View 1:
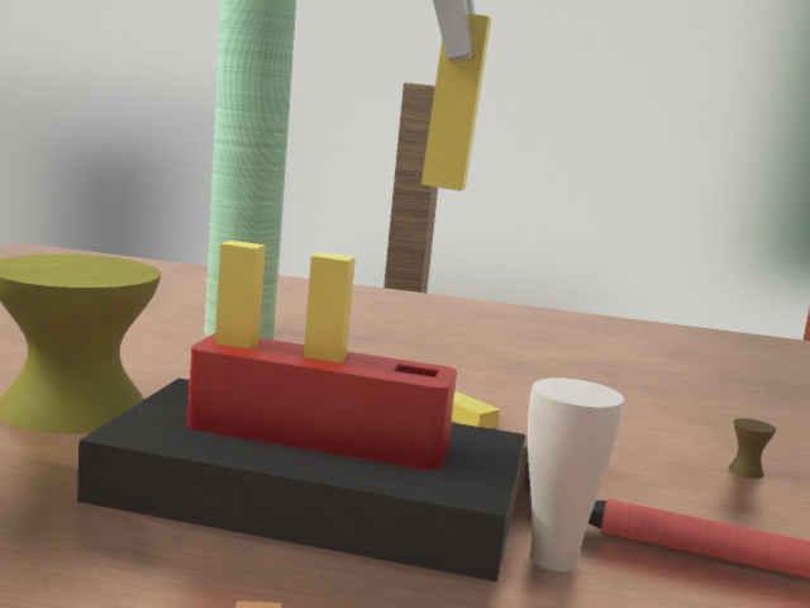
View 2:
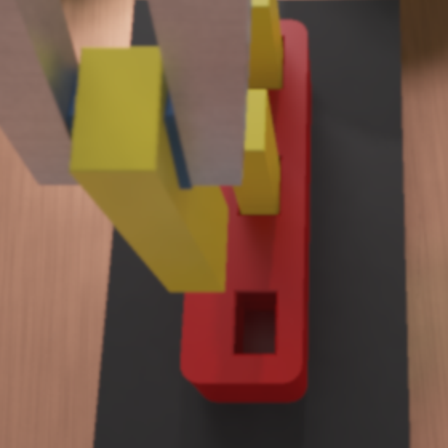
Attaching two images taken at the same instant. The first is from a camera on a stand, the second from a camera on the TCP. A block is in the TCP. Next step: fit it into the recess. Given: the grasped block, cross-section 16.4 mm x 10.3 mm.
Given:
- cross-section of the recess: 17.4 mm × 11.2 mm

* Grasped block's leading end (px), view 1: (443, 187)
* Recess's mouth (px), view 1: (416, 370)
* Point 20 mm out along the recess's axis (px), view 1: (421, 324)
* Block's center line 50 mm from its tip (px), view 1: (462, 58)
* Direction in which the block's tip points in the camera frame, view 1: [-0.14, 0.96, 0.23]
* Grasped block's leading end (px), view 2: (199, 250)
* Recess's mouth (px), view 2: (255, 322)
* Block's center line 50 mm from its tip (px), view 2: (145, 156)
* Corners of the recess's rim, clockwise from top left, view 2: (235, 291), (276, 291), (274, 354), (233, 354)
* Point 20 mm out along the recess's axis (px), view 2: (247, 304)
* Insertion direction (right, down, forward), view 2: [0.00, 0.35, 0.94]
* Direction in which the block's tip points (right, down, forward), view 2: [0.00, 0.31, 0.95]
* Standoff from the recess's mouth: 0.0780 m
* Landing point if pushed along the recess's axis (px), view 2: (242, 335)
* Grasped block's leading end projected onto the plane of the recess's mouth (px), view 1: (423, 373)

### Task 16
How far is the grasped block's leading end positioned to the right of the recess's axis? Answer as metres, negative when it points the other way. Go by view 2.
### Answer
-0.0033

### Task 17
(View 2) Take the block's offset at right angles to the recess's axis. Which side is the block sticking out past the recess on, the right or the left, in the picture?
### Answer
left

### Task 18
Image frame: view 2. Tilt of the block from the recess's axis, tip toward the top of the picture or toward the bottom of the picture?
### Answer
Up

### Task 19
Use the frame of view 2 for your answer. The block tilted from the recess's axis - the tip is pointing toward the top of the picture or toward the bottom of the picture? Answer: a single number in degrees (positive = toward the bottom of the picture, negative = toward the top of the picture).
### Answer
-2

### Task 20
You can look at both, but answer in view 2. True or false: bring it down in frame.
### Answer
False

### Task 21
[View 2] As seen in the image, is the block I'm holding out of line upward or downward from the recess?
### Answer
downward

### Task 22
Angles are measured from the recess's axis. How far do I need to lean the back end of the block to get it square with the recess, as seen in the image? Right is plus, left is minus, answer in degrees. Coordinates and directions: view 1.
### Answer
-2°

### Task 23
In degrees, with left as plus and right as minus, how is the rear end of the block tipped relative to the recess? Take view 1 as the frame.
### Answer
-2°
